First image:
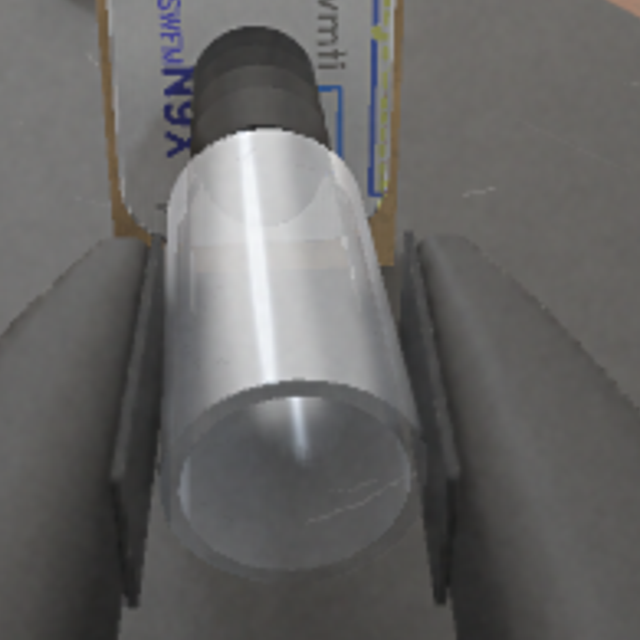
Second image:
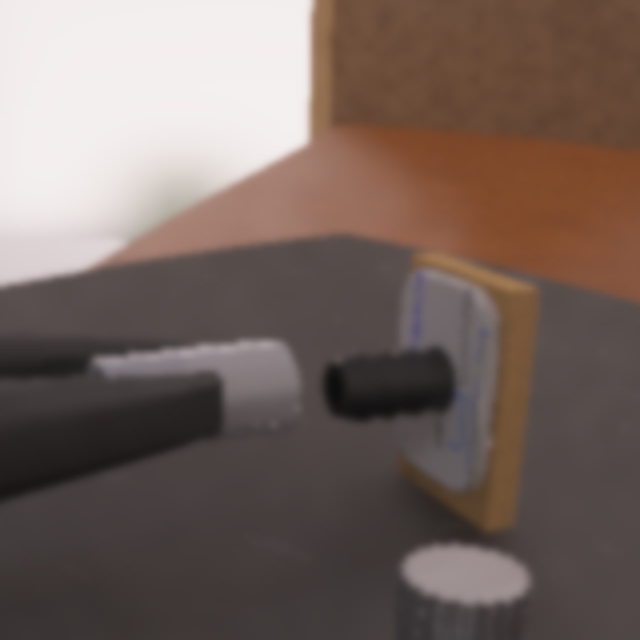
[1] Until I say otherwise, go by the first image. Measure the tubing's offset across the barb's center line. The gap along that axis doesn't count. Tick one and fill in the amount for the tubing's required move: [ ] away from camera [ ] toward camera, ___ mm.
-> Away from camera, 2.1 mm
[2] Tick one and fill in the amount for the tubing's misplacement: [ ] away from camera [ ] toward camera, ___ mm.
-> Toward camera, 2.1 mm
